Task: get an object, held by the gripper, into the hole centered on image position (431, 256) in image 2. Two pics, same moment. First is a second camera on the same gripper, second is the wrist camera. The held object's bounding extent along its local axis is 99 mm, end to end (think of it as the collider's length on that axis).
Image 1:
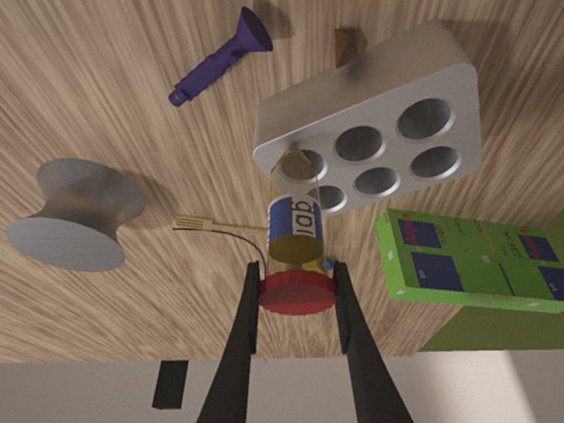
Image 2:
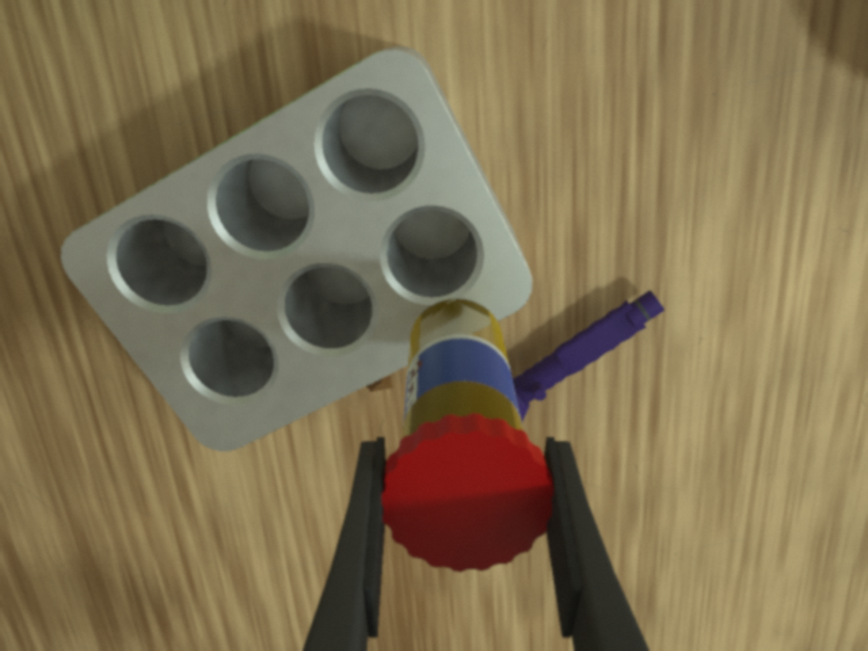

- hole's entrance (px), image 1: [302, 167]
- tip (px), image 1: [292, 148]
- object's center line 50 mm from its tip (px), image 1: [294, 211]
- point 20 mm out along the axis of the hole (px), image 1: [303, 190]
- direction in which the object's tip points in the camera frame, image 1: [0.00, -0.78, 0.63]
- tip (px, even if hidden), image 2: [454, 309]
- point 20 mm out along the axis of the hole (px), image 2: [431, 277]
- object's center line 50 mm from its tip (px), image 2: [459, 383]
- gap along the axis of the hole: 1 mm
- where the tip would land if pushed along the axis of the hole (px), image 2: [454, 308]
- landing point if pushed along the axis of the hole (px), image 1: [292, 147]
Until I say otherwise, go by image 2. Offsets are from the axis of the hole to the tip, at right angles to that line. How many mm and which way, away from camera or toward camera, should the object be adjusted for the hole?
18 mm toward the camera.
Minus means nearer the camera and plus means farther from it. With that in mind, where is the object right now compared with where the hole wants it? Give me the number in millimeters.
+18 mm
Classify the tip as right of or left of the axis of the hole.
right
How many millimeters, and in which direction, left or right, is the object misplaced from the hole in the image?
6 mm, right
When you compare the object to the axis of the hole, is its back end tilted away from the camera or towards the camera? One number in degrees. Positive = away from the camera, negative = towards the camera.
1
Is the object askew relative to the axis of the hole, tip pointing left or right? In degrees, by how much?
0 degrees
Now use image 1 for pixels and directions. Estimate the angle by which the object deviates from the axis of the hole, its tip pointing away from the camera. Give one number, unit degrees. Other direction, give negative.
1
